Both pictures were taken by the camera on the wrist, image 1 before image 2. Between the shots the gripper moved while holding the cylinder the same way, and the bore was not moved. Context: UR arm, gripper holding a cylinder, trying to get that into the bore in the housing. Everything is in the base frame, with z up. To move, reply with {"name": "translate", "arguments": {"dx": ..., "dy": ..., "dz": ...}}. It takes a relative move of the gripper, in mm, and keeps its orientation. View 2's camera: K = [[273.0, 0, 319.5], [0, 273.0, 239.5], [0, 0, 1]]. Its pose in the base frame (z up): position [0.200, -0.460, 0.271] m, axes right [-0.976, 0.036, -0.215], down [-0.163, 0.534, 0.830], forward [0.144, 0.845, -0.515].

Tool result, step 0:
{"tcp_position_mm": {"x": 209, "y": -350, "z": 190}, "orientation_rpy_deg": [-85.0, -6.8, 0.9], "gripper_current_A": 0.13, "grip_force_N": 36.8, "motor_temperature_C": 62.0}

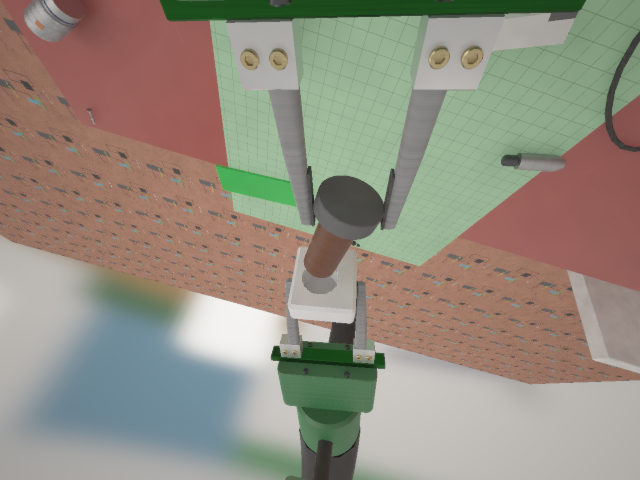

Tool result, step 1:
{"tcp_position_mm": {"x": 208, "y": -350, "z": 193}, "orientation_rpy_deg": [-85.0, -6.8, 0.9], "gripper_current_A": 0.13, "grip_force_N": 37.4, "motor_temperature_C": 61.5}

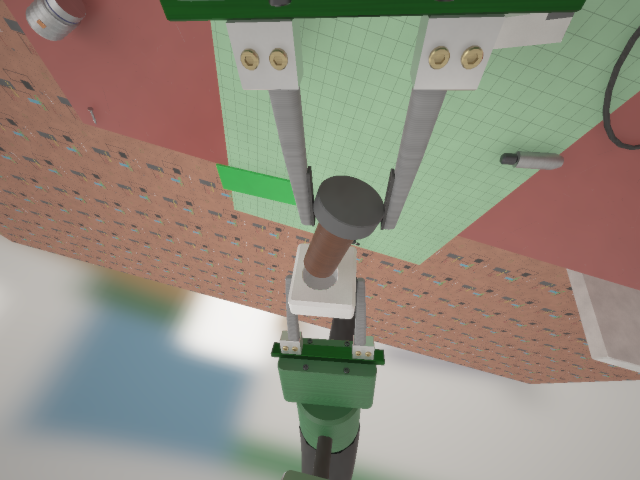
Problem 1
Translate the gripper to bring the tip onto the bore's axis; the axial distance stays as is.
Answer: {"name": "translate", "arguments": {"dx": 0, "dy": 0, "dz": -2}}
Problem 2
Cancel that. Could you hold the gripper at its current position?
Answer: {"name": "translate", "arguments": {"dx": 0, "dy": 0, "dz": 0}}
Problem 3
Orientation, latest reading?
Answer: [-85.0, -6.8, 0.9]
